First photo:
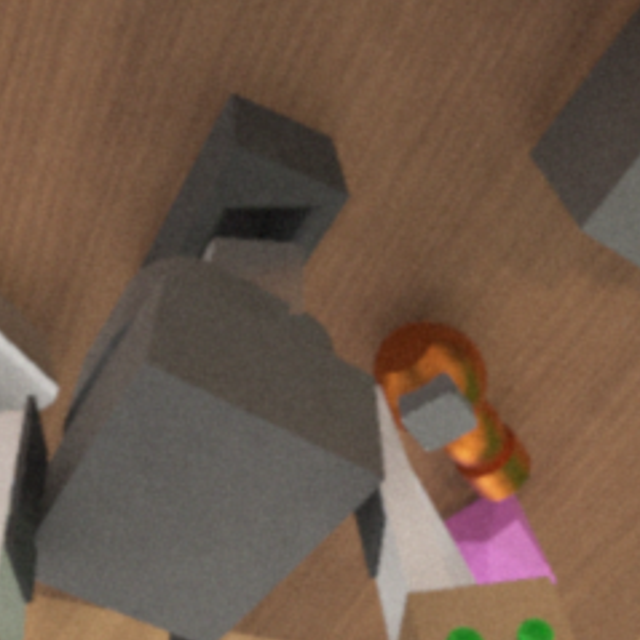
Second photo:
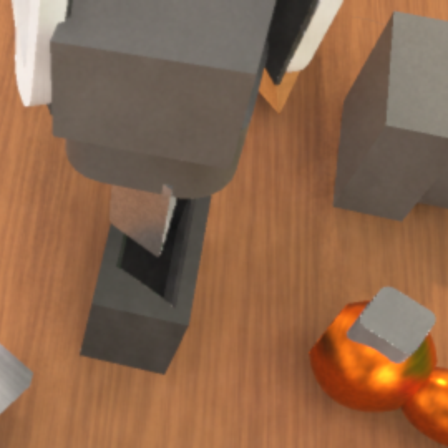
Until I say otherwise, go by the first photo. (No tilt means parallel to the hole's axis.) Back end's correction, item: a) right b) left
a

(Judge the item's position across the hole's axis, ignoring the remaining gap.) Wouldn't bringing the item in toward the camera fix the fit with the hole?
No

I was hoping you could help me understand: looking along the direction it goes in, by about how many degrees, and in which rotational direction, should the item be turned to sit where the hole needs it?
4° counterclockwise

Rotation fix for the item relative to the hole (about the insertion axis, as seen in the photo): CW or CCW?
CCW

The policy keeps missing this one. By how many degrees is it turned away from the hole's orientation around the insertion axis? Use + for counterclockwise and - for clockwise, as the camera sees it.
-4°

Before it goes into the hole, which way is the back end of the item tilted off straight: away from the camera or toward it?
The back end is tilted 3° toward the camera.

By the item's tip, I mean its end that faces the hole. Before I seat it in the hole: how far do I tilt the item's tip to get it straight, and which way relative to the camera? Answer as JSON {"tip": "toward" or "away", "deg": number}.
{"tip": "toward", "deg": 3}

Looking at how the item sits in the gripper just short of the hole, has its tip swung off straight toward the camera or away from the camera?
Its tip has swung 3° away from the camera.

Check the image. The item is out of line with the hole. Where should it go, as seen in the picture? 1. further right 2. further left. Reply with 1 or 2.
1
